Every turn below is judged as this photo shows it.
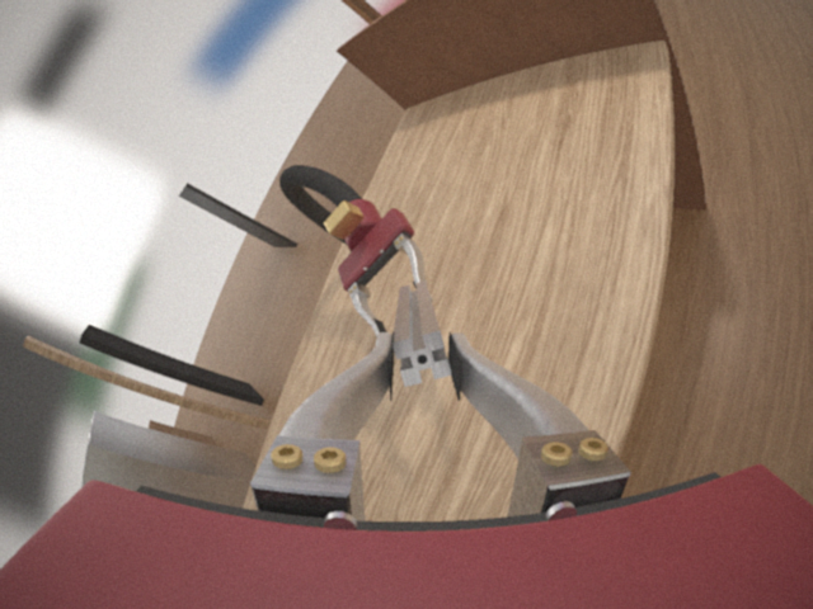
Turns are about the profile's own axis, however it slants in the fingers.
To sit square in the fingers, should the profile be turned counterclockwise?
No

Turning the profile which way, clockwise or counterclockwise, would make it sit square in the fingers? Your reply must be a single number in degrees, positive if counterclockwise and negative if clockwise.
-15.6
